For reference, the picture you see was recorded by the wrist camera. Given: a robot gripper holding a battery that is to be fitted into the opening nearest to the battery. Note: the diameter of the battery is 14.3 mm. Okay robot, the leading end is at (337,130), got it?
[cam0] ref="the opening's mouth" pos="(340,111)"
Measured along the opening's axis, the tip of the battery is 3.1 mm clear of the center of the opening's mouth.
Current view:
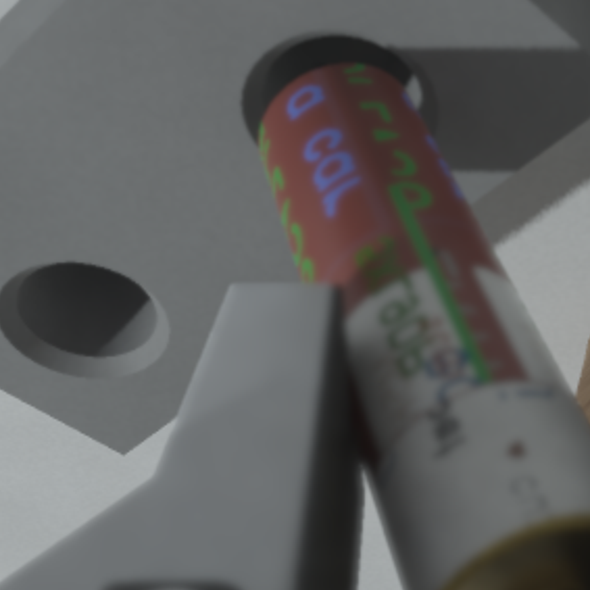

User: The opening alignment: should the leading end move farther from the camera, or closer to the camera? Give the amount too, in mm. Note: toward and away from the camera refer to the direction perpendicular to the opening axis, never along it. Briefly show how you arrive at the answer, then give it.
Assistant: Leading end at (337,130), opening at (340,111)
Gap along the axis ≈ 3.1 mm
Pushed straight in, it lands at (340,109)
Its miss has a component of 2.1 px closer to the camera
Scale that way ≈ 8.53 px/mm
Offset = 2.1 / 8.53 = 0.2 mm
Answer: farther, 0.2 mm

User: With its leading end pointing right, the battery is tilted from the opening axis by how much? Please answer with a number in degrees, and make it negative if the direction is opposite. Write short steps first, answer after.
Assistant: Leading end at (337,130)
30 mm back along its center line: (437,361)
If it were straight, that would be at (299,401)
The difference has a component of 130.9 px right
At about 14.38 px/mm, that's 130.9 / 14.38 = 9.1 mm
Its back end leans asin(9.1 / 30) = 18° that way, so its leading end points left
Answer: -18

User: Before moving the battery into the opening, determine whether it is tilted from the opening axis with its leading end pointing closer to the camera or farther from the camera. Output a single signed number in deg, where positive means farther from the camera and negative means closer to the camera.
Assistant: 8
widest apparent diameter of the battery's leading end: 159 px
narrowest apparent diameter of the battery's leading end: 128 px
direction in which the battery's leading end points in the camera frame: [-0.32, -0.50, 0.80]
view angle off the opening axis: 38°
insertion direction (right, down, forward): [0.00, -0.60, 0.80]
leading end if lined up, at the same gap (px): (337,132)
